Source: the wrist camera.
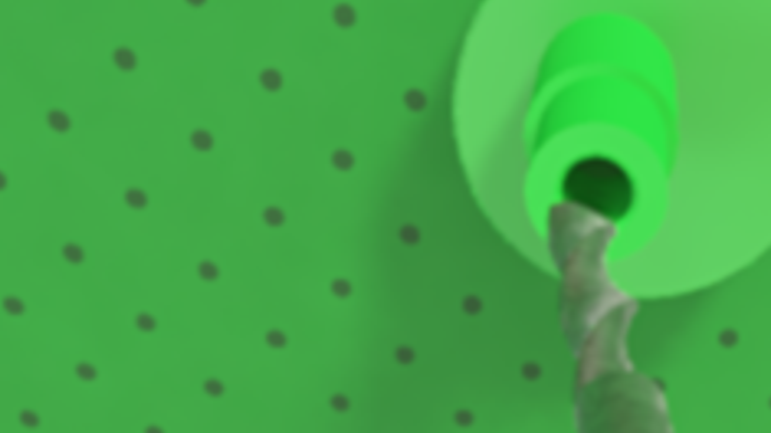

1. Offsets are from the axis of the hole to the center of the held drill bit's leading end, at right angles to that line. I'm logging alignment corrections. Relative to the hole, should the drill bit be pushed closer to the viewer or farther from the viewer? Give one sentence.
It should be pushed farther from the viewer.
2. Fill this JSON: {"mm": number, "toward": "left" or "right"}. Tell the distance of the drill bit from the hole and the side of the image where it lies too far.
{"mm": 2.1, "toward": "left"}
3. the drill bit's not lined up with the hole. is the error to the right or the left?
to the left
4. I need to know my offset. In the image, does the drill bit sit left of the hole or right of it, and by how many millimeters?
Left of it, 2.1 mm
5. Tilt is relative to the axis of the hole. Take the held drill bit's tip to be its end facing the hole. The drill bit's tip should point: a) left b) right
b
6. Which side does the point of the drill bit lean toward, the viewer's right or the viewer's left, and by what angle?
The viewer's left, 7°
